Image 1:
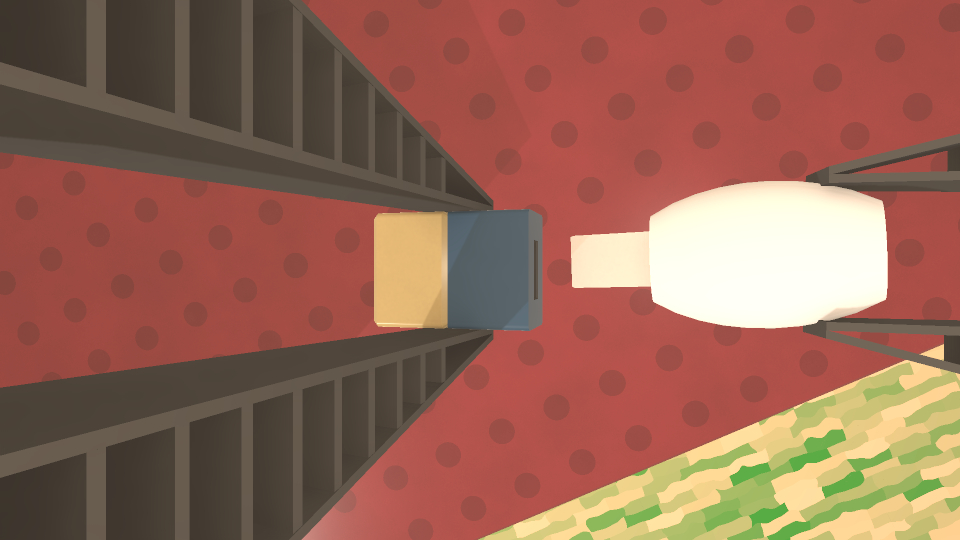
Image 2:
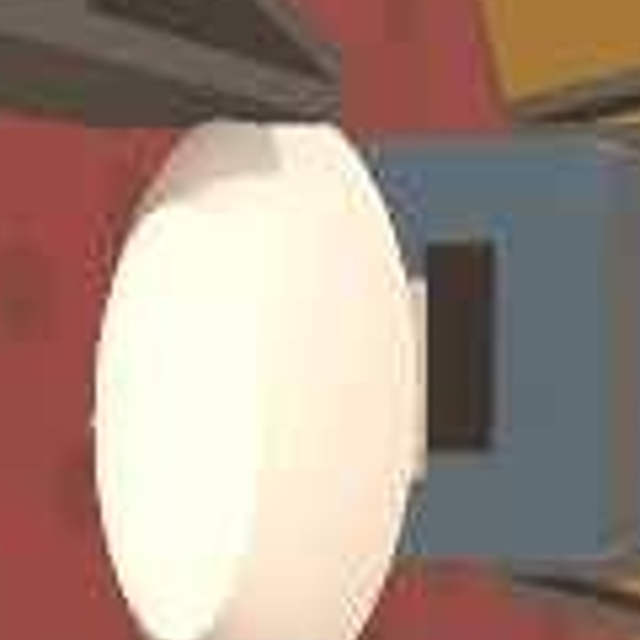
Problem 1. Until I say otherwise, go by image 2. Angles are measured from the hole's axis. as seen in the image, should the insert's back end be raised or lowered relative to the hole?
it should be raised.

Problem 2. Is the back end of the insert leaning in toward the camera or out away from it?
toward

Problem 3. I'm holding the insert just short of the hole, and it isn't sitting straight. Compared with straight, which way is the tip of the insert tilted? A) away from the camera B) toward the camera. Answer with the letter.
A

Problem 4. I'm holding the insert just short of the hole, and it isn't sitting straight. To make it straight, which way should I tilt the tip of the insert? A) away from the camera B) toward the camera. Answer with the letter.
B

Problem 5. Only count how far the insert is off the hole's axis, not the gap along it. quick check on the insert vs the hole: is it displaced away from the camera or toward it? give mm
away from the camera, 0.8 mm

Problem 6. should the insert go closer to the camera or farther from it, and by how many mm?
closer to the camera, 0.8 mm

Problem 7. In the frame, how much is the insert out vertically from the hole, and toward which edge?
1.8 mm, toward the bottom edge

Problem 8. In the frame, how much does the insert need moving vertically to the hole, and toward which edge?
1.8 mm, toward the top edge

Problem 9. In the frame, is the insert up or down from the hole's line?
It's down from the line in the frame.
